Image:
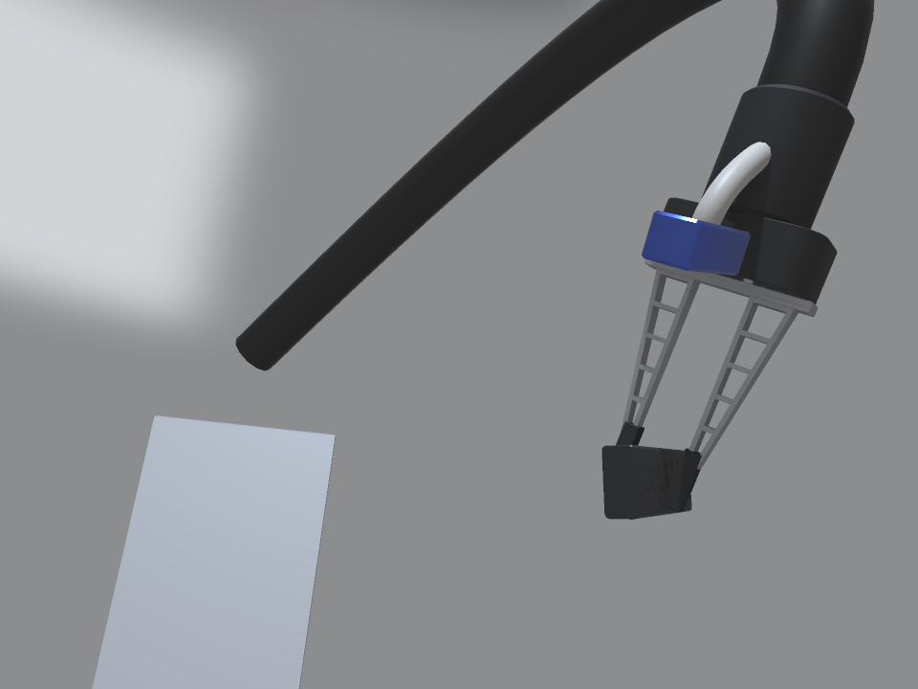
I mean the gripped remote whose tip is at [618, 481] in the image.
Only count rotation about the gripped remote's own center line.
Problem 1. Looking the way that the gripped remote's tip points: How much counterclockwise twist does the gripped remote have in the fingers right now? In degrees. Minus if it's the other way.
-26.3
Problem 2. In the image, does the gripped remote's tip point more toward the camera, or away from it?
Toward
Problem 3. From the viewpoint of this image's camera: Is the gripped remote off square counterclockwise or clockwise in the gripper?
Counterclockwise
